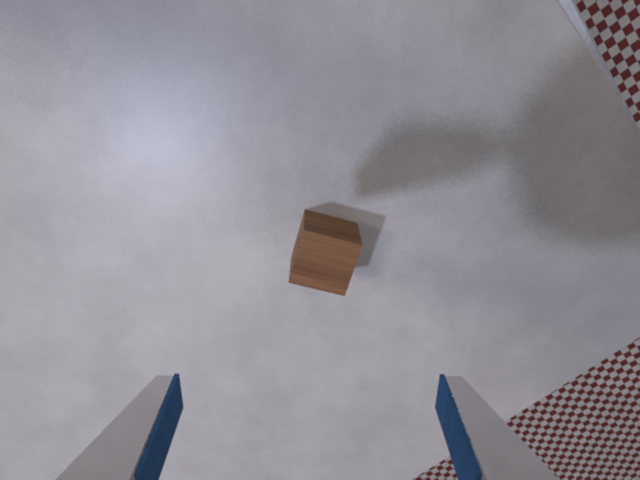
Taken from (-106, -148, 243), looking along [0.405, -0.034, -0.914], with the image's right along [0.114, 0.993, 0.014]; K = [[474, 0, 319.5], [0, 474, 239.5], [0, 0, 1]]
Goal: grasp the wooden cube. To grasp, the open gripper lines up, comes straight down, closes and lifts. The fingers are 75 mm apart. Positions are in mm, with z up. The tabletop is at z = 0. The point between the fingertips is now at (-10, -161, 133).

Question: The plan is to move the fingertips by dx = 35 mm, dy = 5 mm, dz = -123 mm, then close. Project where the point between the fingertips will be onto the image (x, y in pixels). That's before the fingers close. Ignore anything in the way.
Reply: (327, 286)

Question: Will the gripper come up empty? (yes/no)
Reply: yes

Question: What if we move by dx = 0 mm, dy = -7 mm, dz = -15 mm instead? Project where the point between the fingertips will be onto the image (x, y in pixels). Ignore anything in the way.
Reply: (289, 359)

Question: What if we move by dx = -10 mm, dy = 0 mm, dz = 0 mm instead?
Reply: (304, 362)
